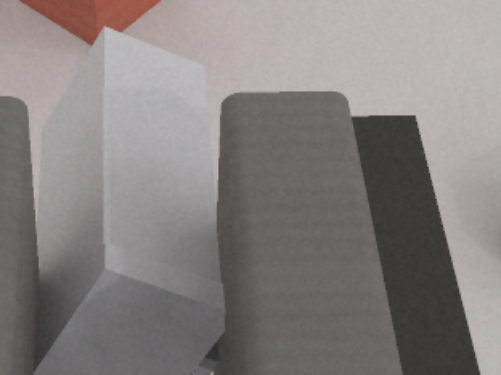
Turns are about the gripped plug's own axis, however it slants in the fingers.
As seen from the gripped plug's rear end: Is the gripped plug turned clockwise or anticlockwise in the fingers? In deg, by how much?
clockwise, 27 degrees
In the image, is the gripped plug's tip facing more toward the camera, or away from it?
away
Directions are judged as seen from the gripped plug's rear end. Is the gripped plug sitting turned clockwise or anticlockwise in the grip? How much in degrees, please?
clockwise, 27 degrees
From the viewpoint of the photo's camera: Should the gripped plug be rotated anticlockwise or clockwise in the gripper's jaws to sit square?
anticlockwise
